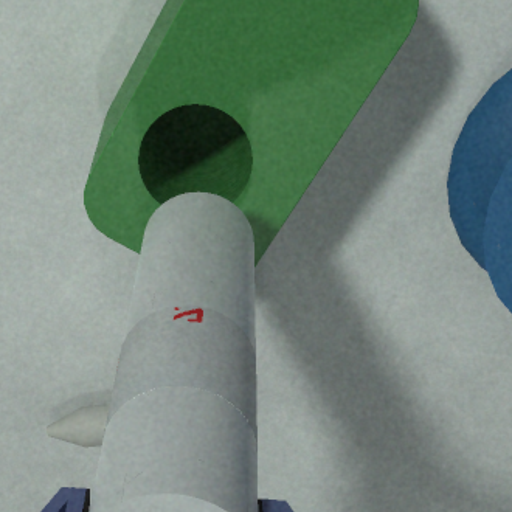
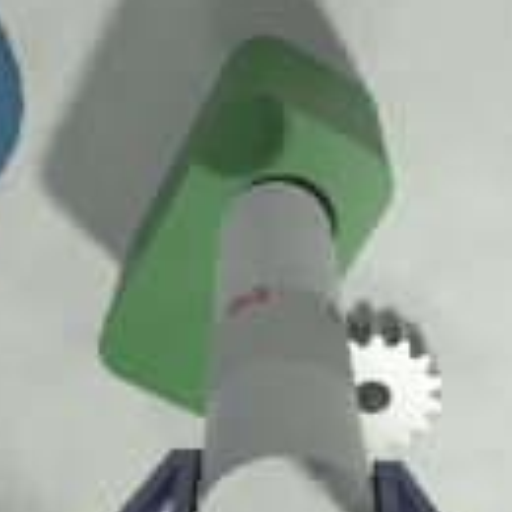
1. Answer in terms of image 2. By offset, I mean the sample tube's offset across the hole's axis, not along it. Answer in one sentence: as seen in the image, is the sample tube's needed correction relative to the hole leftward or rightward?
Its needed correction is rightward.

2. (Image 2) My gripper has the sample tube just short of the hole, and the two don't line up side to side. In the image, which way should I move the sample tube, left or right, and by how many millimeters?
Right, 1.6 mm

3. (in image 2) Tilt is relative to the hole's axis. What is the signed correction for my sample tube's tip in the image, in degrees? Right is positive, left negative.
2°

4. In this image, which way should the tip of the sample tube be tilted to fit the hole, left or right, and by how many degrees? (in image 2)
Right, 2 degrees

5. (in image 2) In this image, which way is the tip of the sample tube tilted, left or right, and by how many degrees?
Left, 2 degrees

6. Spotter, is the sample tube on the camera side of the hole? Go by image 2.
Yes

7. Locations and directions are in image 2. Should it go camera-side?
No.
